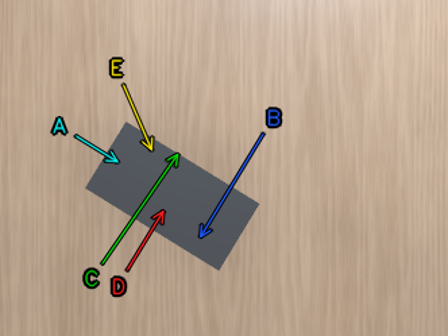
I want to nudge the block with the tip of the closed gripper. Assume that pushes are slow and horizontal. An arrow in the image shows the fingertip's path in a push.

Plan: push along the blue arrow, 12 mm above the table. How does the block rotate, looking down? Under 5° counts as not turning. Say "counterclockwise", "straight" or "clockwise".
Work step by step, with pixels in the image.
The push goes from (263, 133) to (200, 236).
In the image, it goes mostly down.
The center of mass is at (169, 193).
The push's line passes right of the center of mass.
Pushing down, right of the center of mass, turns it clockwise.
Answer: clockwise
